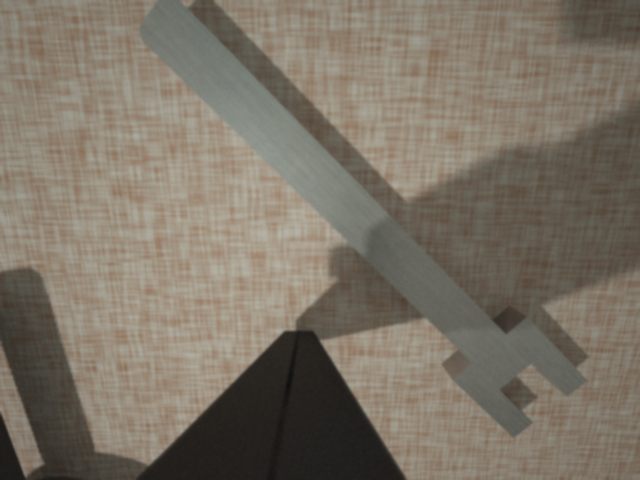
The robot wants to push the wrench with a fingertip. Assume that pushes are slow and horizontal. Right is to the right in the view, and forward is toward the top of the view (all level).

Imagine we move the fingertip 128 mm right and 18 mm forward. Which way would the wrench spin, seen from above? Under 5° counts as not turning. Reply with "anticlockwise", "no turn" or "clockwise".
anticlockwise
